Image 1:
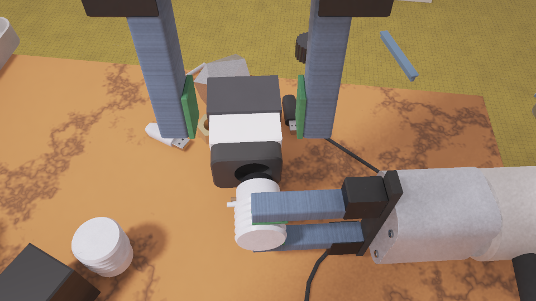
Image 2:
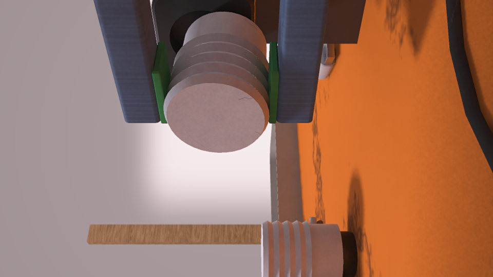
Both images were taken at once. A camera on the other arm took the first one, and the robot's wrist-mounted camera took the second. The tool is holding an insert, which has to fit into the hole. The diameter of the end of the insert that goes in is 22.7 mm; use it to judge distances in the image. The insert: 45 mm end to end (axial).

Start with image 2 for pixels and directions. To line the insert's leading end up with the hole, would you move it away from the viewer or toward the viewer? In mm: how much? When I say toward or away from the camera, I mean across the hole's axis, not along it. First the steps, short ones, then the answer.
Image 2: tip at (227, 35), hole at (203, 39)
Image 1: tip at (257, 181), hole at (253, 173)
Let g be the gap along the axis, d the offset away from image 2's camera, and s the offset to the right in image 2
s ≈ 8.6 mm
In image 2 it looks -2.8 mm out along the axis: 0.59 g + 0.81 d - 0.03 s = -2.8
In image 1 it looks 5.4 mm out along the axis: 0.85 g - 0.07 d + 0.52 s = 5.4
Solving: g = 0.8 mm, d = -3.7 mm
Final answer: Away, 3.7 mm
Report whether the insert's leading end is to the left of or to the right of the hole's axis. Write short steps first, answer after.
Tip at (227, 35), hole at (203, 39)
Gap along the axis ≈ 0.7 mm
Pushed straight in, it lands at (227, 33)
Its miss has a component of 23.1 px to the right
Scale that way ≈ 2.67 px/mm
Offset = 23.1 / 2.67 = 8.7 mm
Final answer: Right
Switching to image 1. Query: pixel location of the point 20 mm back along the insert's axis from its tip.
(258, 206)
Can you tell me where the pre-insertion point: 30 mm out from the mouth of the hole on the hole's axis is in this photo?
(255, 213)
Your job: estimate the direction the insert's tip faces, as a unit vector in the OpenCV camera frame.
[-0.07, -0.79, 0.61]
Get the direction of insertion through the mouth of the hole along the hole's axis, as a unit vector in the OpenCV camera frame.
[-0.07, -0.82, 0.57]
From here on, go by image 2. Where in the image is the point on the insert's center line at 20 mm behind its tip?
(222, 69)
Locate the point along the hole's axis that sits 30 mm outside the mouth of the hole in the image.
(198, 93)
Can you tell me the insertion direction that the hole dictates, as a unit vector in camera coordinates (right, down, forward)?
[0.00, -0.74, 0.68]
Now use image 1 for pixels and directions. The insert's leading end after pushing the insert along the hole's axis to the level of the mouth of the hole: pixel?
(257, 180)
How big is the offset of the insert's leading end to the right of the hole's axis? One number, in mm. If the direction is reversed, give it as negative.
2.5
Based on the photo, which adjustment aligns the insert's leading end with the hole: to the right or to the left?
Left
